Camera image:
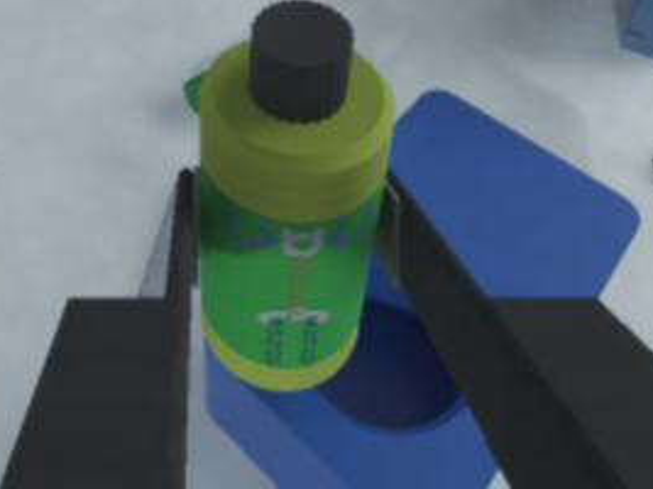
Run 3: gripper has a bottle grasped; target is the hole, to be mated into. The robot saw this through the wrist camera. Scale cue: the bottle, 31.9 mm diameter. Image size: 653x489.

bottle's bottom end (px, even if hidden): (278, 316)
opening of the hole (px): (381, 327)
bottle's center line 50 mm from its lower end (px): (292, 147)
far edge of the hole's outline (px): (392, 248)
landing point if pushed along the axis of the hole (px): (275, 340)

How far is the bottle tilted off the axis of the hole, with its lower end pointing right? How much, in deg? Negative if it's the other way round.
1

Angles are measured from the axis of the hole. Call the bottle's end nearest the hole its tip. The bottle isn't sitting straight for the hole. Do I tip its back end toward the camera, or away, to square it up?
Toward

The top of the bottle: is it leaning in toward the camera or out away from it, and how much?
Out away from the camera, 5 degrees

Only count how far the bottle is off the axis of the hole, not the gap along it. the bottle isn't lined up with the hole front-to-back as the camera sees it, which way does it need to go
back, away from the camera

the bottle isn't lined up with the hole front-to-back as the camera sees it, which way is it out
forward, toward the camera
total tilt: 5°
